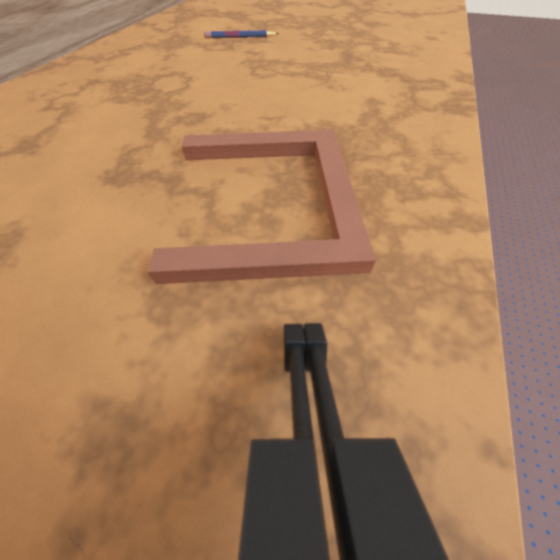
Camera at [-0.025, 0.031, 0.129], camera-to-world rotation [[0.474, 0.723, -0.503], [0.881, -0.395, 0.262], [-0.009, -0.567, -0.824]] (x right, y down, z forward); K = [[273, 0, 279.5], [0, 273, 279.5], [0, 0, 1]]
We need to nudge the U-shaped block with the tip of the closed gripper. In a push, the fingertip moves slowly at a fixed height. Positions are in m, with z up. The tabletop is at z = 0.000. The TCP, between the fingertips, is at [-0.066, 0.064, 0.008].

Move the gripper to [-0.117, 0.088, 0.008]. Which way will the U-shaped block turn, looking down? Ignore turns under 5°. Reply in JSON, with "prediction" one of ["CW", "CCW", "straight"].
{"prediction": "straight"}

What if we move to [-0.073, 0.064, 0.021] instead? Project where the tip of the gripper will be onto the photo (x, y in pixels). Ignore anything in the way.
[295, 310]
